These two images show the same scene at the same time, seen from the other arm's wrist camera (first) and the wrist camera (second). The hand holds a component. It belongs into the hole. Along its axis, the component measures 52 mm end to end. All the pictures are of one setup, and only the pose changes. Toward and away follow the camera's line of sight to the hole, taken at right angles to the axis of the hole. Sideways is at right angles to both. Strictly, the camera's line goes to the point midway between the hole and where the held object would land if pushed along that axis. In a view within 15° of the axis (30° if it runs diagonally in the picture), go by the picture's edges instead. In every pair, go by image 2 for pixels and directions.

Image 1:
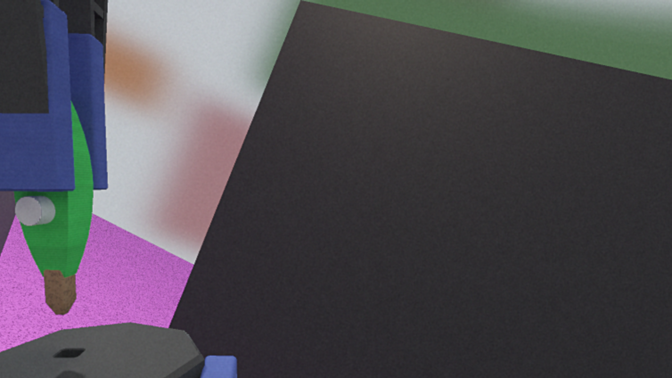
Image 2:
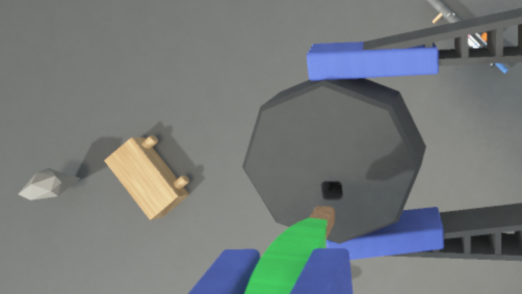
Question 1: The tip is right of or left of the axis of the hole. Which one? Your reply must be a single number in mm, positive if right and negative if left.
1.7

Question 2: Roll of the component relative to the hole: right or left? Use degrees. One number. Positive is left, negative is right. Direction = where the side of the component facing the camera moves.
-8

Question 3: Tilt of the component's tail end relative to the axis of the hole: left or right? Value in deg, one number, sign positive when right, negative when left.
0

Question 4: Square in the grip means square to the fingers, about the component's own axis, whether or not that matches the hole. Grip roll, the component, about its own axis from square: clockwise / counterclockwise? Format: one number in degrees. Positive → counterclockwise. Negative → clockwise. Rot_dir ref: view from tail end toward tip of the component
-8

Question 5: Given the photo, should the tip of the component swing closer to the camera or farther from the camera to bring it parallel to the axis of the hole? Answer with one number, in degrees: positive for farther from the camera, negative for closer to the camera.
0

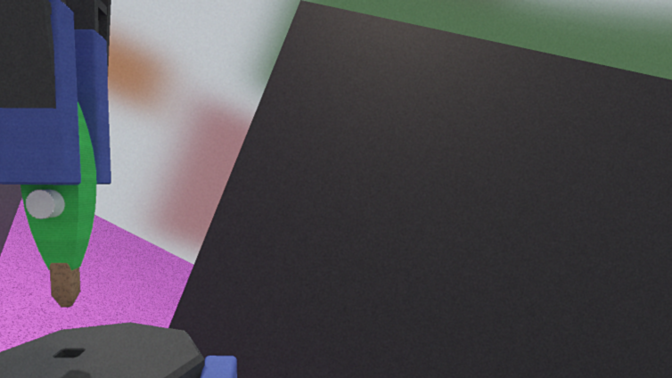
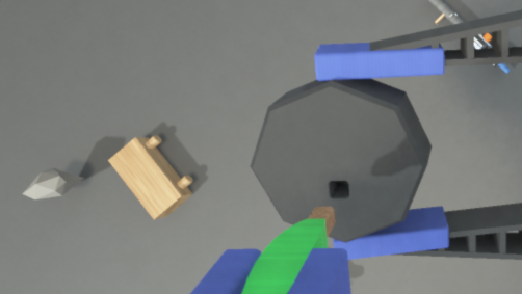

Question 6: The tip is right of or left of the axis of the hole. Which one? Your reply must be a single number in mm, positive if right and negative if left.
0.0

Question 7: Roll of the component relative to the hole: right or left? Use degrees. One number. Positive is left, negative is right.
0

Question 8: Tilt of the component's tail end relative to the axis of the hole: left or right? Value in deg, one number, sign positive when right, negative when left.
0

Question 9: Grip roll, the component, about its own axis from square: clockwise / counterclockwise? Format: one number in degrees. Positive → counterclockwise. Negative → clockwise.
0

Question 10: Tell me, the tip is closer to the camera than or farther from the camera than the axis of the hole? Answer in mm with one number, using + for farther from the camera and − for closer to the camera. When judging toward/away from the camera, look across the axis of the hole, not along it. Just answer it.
0.0

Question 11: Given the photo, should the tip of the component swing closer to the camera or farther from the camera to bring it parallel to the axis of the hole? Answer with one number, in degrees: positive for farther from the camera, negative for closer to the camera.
0

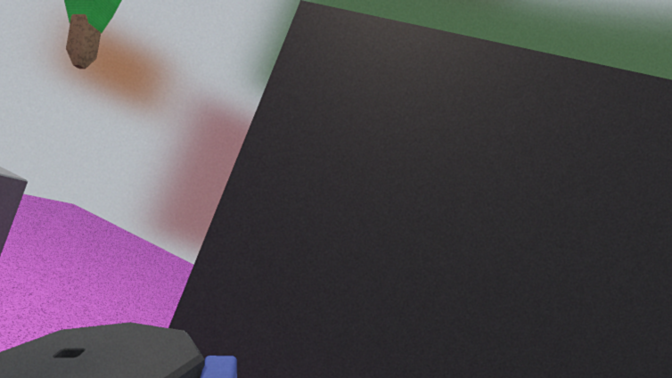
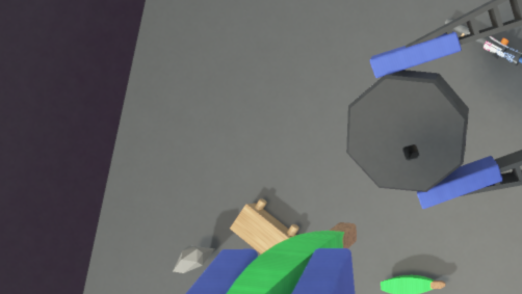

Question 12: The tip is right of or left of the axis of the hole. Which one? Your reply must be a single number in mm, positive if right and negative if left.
-6.0

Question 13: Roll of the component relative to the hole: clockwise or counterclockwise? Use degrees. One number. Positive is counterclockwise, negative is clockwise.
-17

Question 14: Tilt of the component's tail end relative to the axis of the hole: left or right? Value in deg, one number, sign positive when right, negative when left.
-12

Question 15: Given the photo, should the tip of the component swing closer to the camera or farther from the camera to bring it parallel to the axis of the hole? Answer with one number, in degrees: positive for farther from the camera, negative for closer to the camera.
-1

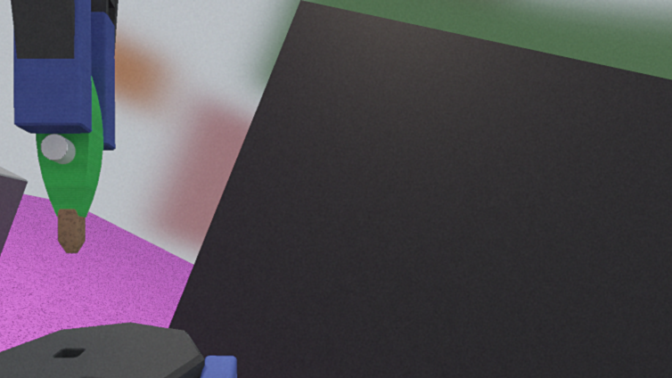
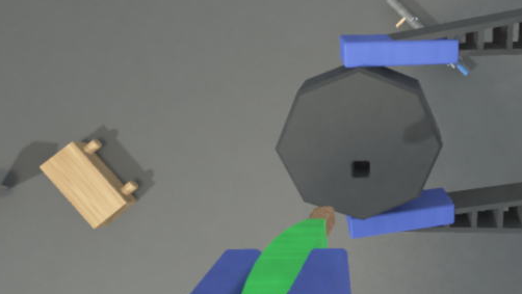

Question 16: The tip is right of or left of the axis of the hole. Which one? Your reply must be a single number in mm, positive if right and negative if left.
-6.8

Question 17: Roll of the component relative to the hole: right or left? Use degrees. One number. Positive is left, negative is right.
2

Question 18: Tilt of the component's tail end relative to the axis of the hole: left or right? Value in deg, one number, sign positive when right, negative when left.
-8

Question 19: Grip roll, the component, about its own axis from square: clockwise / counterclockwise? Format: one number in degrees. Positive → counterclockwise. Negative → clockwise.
0

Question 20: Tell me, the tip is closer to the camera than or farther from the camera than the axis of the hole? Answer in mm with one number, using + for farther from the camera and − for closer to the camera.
3.1

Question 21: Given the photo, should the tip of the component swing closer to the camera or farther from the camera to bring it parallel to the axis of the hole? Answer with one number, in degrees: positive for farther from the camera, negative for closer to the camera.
3

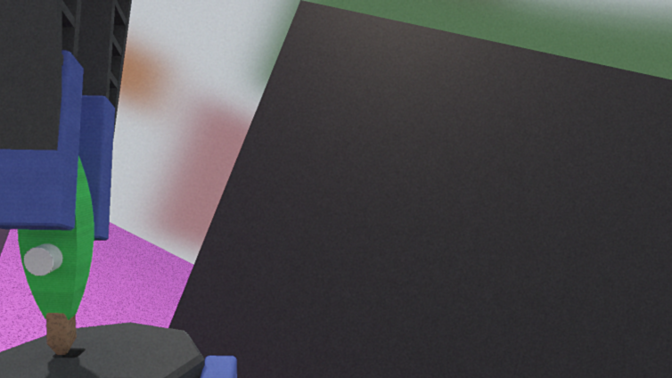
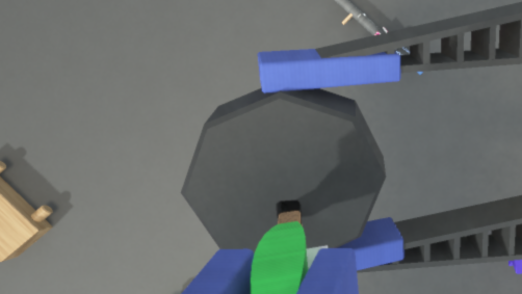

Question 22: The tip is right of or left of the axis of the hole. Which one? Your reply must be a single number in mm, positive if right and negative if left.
0.9

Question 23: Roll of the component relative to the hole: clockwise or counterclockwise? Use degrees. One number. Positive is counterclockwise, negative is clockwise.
2

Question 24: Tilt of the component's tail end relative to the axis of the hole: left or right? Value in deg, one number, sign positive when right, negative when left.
2

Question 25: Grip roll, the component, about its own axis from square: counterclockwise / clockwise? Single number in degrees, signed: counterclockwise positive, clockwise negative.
1

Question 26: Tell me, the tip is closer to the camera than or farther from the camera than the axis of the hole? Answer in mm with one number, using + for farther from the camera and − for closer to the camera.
1.3

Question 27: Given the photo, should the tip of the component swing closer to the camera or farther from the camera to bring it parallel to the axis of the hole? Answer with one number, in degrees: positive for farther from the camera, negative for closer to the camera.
-3

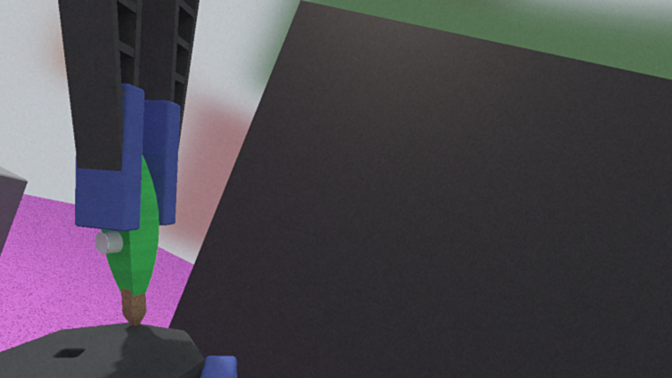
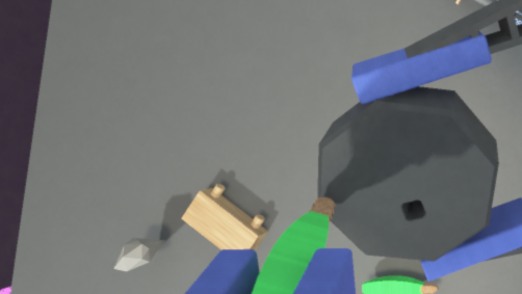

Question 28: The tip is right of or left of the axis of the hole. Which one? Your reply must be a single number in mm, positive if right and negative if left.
-23.3

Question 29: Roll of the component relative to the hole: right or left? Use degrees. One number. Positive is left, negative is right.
-35

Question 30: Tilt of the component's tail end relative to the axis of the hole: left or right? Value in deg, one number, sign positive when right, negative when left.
0

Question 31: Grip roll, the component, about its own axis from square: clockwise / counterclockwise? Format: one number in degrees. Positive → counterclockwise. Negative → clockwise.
-20

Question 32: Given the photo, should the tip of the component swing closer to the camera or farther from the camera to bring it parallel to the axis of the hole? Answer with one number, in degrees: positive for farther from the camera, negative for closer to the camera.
2
